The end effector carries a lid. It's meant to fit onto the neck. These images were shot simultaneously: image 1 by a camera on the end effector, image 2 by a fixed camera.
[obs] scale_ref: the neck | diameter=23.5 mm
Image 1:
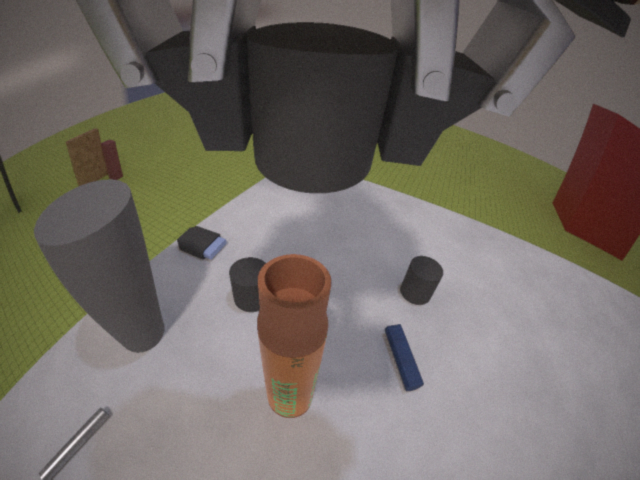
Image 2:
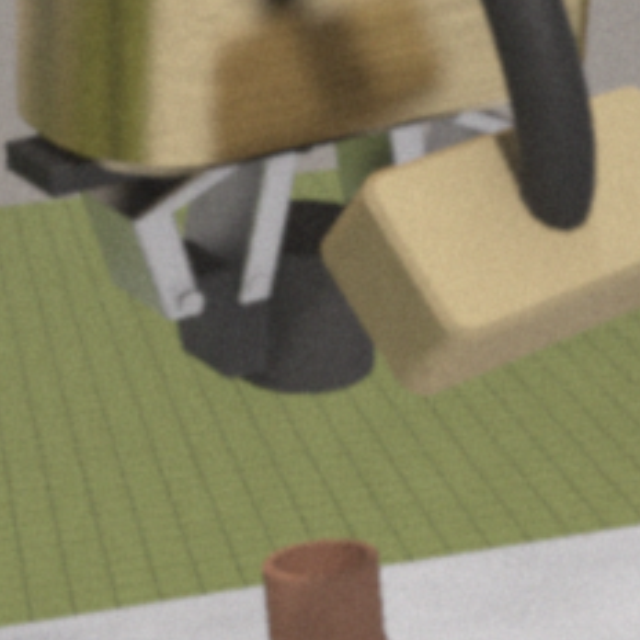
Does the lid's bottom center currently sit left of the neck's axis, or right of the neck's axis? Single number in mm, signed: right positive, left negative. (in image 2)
-0.2
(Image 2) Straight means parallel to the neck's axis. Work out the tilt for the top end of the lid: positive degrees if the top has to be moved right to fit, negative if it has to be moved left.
-6°
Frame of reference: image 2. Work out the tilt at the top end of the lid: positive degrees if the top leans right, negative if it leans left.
+6°
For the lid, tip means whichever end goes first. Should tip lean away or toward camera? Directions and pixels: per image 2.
toward
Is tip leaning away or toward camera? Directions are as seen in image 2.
away
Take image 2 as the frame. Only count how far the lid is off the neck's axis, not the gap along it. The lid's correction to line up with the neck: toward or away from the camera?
Toward
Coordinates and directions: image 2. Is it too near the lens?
No
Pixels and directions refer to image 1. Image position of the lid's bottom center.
[313, 154]
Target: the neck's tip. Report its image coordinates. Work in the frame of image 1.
[294, 278]
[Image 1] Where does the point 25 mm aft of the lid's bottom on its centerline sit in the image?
[321, 56]
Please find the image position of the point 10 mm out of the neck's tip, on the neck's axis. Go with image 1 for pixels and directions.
[296, 254]
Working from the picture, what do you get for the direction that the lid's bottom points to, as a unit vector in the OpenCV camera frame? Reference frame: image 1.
[-0.08, 0.61, 0.79]
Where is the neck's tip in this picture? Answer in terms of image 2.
[320, 557]
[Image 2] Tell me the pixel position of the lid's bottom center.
[302, 362]
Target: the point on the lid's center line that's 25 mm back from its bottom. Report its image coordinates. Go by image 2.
[306, 249]
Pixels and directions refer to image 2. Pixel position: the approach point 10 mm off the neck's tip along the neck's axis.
[316, 510]
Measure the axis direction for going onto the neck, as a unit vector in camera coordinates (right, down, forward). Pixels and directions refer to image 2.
[0.05, 0.98, 0.19]
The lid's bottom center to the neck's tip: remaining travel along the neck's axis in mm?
39.6 mm
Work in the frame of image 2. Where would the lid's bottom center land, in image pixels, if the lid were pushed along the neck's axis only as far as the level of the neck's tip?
[318, 550]
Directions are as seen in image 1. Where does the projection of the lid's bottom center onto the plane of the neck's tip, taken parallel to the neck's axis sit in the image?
[303, 269]
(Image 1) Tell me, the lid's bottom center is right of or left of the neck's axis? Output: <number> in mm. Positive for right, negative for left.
2.5
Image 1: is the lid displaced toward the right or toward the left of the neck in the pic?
toward the right
